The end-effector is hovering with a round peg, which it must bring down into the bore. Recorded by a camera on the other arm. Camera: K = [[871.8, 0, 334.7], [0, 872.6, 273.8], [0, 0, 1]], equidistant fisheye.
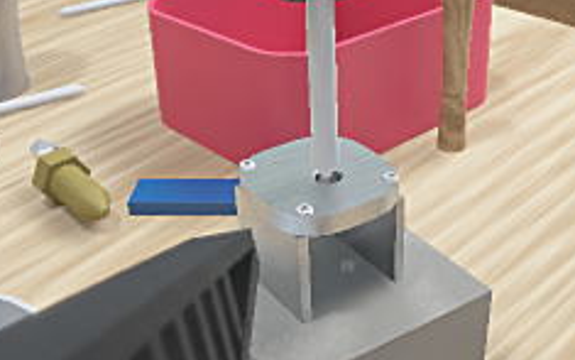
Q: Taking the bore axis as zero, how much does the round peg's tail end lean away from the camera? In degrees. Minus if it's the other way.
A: 4
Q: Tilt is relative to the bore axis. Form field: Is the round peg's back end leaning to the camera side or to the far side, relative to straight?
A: The back end leans 4° to the far side.
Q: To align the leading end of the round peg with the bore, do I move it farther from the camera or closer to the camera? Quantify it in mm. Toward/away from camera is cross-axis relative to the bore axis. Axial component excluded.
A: farther, 2.1 mm
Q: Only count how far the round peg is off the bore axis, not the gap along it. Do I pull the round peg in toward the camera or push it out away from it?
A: Push it out away from the camera, 2.1 mm.
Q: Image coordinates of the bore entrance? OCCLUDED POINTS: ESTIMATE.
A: (327, 175)
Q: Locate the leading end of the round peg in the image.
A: (326, 176)
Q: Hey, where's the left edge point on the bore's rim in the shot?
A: (313, 176)
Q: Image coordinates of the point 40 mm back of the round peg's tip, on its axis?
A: (320, 33)
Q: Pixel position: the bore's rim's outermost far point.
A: (327, 168)
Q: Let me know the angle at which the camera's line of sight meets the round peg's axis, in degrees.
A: 63 degrees
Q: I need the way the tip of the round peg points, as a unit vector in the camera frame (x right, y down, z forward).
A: [0.03, 0.84, 0.55]
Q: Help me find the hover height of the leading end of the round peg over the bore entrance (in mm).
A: 1.2 mm
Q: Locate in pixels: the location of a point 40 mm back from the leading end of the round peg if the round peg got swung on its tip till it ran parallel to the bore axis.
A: (322, 36)
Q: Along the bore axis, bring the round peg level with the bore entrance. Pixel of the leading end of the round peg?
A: (326, 179)
